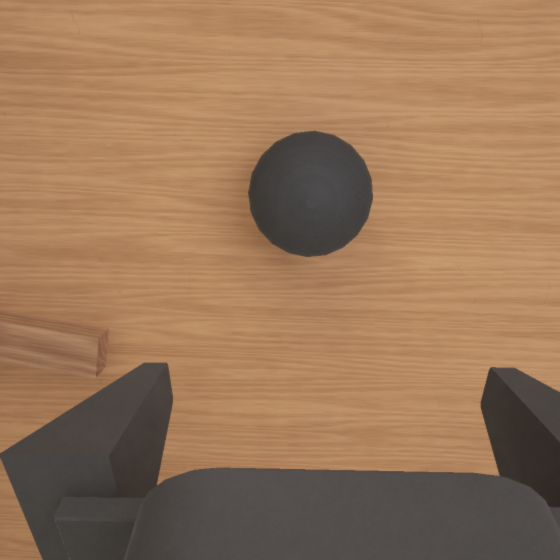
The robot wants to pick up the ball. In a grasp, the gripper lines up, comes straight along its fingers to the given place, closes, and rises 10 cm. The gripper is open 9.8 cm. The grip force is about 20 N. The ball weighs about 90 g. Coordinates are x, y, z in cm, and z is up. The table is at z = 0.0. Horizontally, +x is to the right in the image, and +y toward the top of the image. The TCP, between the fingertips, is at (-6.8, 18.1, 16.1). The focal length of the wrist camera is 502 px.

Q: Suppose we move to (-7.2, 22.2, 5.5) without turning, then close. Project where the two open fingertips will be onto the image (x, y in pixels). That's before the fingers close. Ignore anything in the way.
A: (209, 209) and (407, 210)

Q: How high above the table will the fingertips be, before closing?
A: 5.5 cm

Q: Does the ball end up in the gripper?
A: No.
